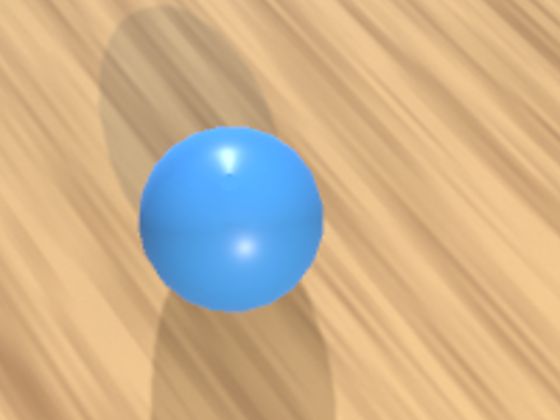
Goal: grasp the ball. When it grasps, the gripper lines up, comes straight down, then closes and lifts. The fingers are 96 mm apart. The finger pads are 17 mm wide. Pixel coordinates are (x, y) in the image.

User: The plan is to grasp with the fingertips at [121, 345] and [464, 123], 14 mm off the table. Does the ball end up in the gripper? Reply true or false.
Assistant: true
